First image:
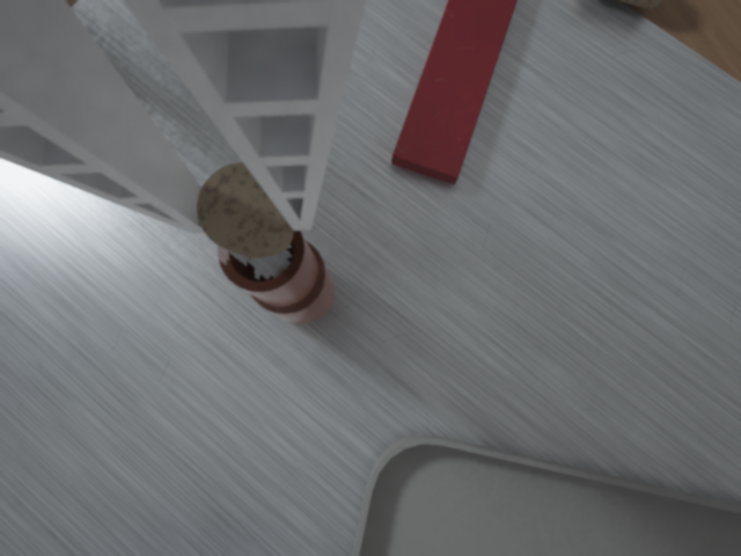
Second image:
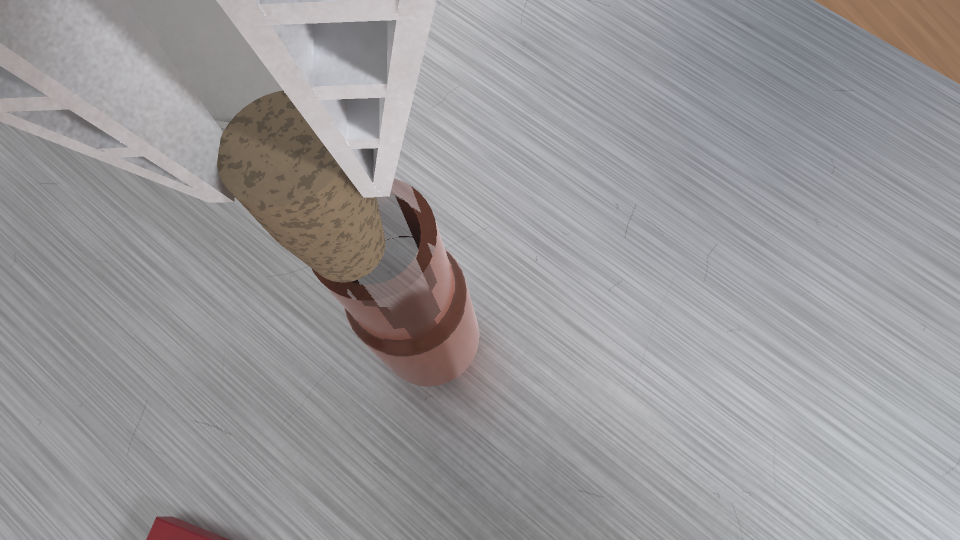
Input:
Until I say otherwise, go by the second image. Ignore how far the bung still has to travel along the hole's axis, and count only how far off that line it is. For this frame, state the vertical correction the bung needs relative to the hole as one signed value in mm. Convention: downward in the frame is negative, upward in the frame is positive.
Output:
+4.3 mm
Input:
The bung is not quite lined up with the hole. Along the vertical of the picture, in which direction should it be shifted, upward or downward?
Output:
Upward
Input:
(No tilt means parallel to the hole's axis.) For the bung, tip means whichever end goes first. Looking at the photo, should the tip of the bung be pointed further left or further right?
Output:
It should be pointed further left.
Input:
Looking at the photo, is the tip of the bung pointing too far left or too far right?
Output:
It's pointing too far right.
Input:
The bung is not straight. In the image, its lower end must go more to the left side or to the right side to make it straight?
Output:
left
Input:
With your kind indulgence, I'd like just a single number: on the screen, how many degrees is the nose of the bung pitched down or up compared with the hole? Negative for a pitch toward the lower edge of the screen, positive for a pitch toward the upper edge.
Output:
-6°
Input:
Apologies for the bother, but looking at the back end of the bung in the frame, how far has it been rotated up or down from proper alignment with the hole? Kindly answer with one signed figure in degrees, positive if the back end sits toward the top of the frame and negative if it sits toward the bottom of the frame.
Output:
+6°
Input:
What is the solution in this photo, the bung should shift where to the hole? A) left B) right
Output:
B
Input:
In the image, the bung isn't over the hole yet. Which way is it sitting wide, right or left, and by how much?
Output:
Left, 3.4 mm
